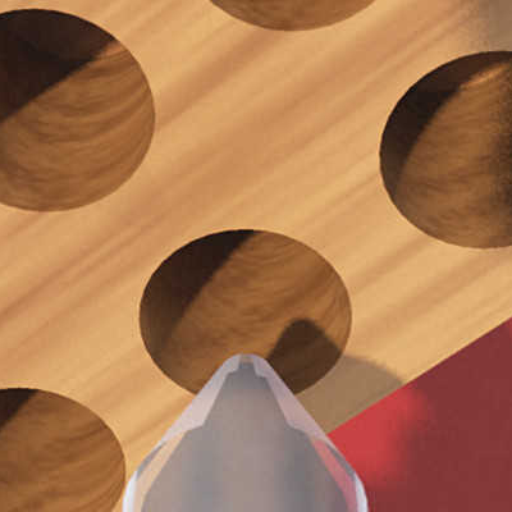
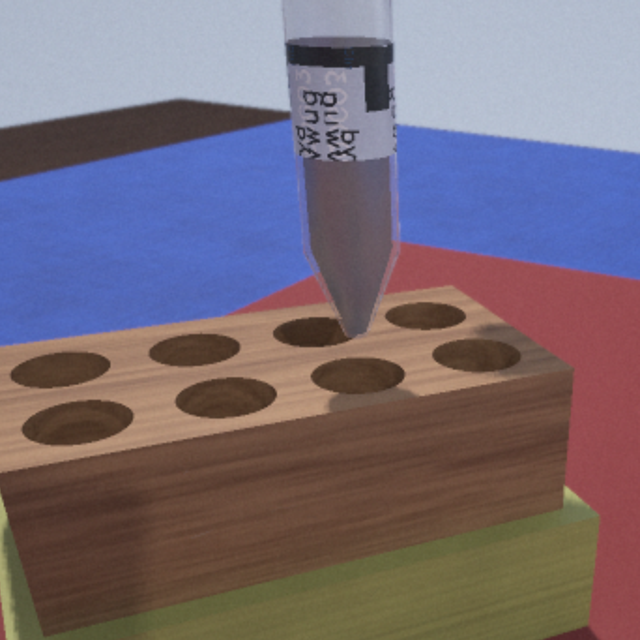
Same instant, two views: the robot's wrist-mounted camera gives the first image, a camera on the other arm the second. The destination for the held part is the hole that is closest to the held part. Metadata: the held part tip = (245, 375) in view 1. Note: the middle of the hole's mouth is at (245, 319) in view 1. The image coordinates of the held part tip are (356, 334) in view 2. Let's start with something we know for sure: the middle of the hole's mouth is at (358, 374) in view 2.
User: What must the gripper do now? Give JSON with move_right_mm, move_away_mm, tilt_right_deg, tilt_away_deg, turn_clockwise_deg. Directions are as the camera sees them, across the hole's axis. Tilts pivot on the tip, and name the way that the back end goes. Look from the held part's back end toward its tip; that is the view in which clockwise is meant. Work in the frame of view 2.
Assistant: {"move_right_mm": -0.2, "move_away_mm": -0.4, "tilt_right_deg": 0, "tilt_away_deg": 0, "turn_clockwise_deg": 0}
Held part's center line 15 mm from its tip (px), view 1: (245, 483)
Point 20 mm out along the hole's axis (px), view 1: (245, 449)
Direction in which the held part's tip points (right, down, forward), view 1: [0.01, -0.43, 0.90]
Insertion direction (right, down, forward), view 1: [0.00, -0.43, 0.90]
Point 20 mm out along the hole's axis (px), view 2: (353, 291)
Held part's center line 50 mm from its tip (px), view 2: (342, 95)
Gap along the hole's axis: 9.8 mm
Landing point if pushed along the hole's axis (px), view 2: (359, 374)
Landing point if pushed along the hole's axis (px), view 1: (245, 316)

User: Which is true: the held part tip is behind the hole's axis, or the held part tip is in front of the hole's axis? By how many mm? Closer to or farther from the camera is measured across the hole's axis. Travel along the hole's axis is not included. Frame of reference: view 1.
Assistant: In front, 0.4 mm
